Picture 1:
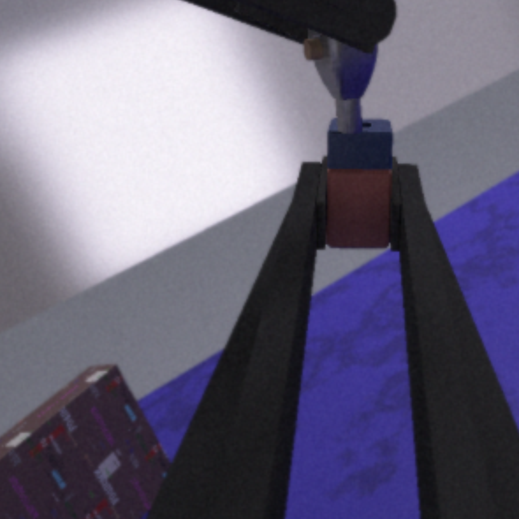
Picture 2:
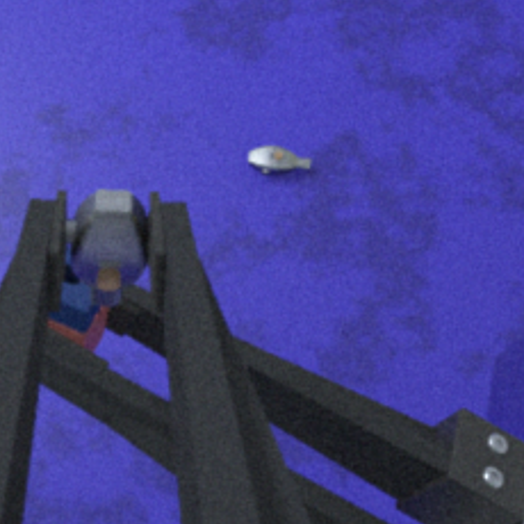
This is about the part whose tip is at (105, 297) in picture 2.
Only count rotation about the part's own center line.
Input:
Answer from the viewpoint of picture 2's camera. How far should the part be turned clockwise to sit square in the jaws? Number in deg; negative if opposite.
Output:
0
